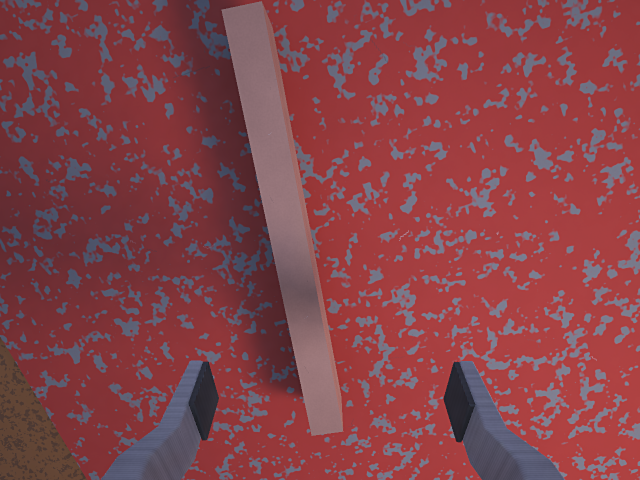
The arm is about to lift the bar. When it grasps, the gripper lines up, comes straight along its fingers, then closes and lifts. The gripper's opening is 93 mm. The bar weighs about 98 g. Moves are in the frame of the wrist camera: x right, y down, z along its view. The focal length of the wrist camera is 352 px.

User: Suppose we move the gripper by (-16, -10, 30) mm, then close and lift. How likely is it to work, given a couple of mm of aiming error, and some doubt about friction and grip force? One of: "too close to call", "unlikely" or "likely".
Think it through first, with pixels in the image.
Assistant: Open fingertips: (200, 334) and (392, 334)
Their height above the table: 38 mm
Way in: clear.
Between the pads: nothing. They close 4 mm short of it.
Answer: unlikely
